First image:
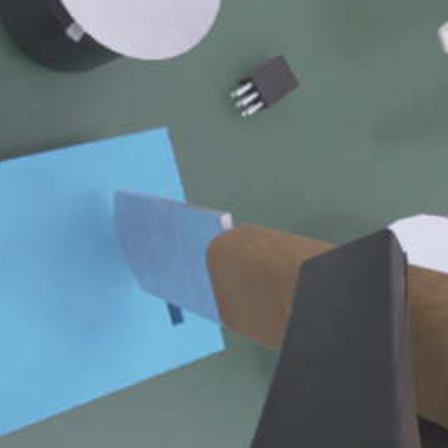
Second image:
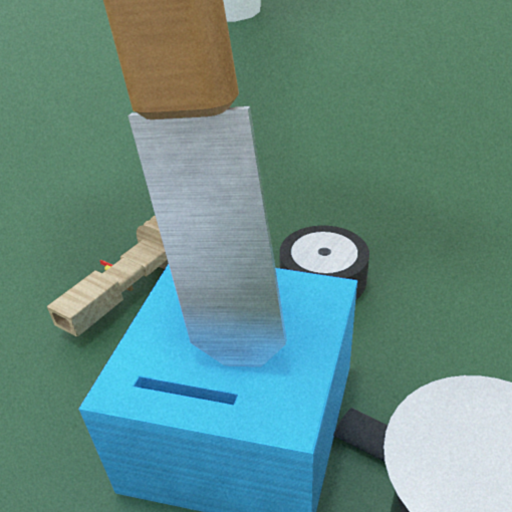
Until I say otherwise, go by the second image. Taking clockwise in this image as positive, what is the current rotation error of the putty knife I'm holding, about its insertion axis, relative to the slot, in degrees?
-3.1°

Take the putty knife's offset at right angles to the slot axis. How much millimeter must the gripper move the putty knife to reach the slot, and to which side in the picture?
16.0 mm to the left

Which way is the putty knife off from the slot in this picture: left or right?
right

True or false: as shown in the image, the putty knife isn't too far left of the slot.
True

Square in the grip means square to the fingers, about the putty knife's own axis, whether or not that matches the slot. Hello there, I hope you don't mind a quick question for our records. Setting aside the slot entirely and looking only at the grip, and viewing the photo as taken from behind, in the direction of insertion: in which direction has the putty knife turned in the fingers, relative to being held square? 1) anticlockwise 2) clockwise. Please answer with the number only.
2

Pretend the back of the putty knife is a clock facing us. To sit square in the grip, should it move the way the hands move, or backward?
It should move backward, 17.5°.

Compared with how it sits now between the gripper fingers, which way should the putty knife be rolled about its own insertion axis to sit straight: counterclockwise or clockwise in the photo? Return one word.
counterclockwise

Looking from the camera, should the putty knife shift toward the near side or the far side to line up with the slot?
Near side

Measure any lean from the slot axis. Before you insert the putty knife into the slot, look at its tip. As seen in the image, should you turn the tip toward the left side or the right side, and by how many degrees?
The left side, 4.2 degrees

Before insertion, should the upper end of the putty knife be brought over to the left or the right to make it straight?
right

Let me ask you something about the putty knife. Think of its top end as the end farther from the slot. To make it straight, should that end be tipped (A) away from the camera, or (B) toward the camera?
B

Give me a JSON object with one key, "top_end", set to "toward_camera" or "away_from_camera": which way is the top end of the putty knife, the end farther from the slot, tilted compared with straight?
{"top_end": "away_from_camera"}

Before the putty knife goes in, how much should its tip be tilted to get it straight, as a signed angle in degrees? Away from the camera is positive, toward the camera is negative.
+11.5°
